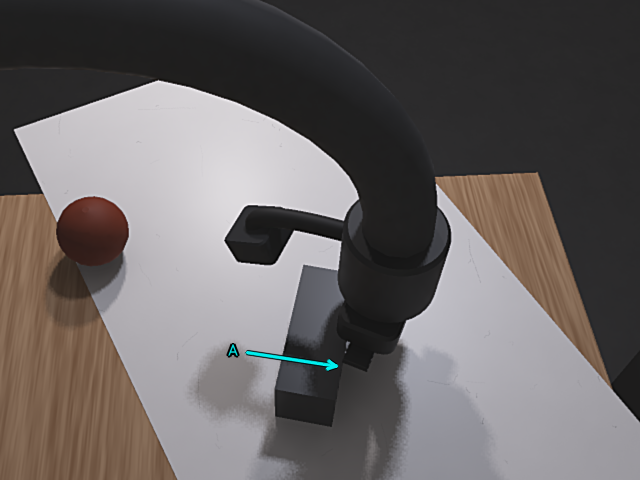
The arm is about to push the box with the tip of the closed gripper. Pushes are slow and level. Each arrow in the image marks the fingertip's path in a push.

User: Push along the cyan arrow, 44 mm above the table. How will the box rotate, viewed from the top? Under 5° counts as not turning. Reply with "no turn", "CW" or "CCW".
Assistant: CCW
